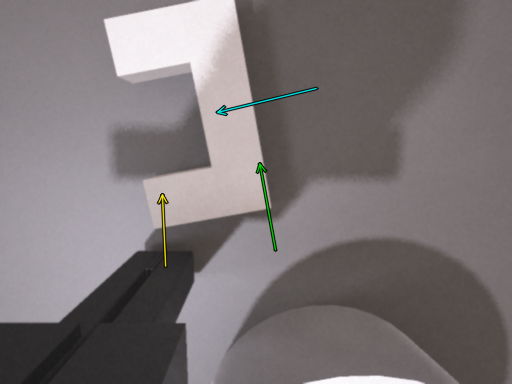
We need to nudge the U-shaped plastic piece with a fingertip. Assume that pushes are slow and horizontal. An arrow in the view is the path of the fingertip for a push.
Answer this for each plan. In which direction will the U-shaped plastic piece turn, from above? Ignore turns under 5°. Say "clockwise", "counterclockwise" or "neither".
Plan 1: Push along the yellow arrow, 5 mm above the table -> clockwise
